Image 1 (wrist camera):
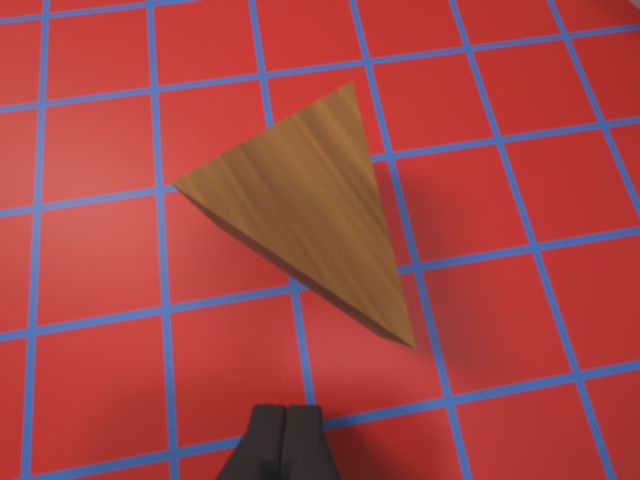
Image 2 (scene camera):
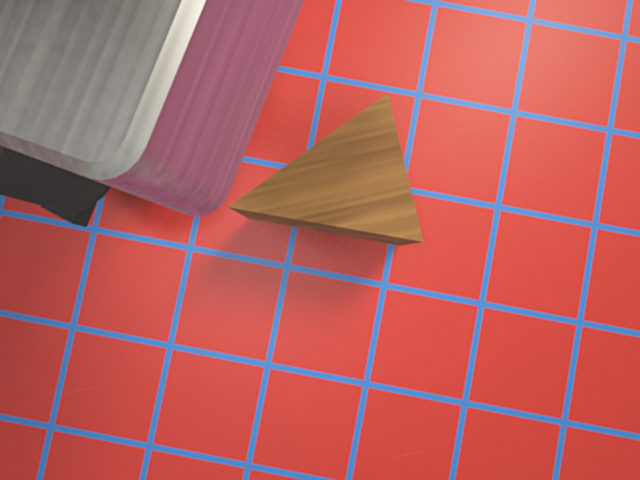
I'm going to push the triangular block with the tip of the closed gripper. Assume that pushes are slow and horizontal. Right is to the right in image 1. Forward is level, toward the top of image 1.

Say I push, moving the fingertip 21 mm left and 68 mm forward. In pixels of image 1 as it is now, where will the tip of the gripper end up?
[235, 221]

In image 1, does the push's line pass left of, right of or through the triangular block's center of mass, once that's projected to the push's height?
Left of it

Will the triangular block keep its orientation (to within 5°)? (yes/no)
no
